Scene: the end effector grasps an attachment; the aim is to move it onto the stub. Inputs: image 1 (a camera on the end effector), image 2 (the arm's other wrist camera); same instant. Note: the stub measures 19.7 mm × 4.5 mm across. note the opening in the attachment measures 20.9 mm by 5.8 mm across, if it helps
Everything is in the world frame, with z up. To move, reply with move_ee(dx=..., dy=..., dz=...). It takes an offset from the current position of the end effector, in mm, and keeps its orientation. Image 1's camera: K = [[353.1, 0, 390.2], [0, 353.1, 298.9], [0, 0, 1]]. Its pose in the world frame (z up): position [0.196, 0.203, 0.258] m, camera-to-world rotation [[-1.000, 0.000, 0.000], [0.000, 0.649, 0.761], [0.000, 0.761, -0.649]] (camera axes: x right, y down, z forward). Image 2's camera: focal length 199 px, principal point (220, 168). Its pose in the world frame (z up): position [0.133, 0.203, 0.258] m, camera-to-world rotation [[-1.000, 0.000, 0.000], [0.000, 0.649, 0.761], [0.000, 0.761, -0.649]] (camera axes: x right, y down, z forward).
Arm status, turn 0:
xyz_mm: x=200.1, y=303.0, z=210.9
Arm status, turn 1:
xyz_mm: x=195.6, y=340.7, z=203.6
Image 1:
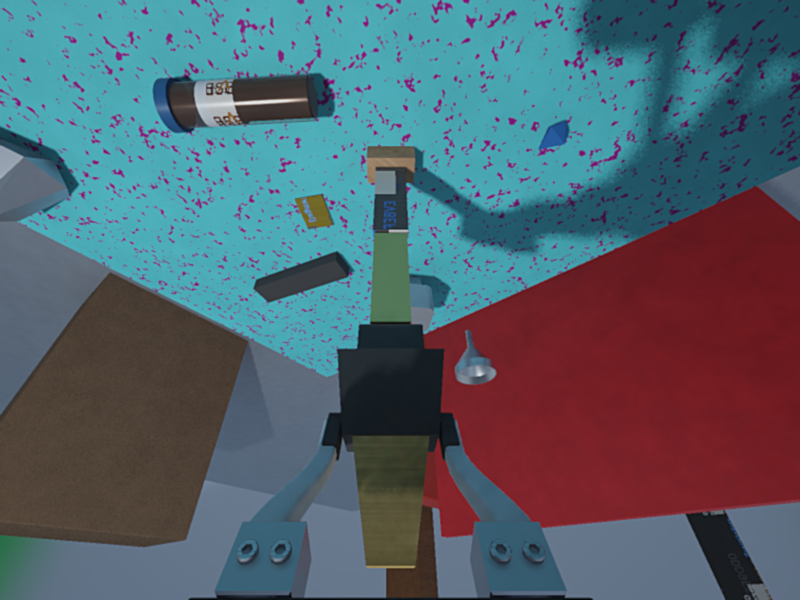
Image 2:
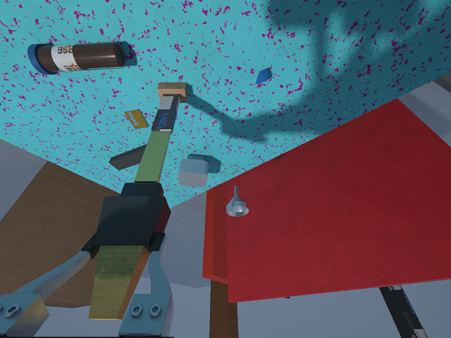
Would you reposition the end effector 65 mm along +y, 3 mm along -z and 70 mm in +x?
move_ee(dx=70.0, dy=65.0, dz=-3.0)
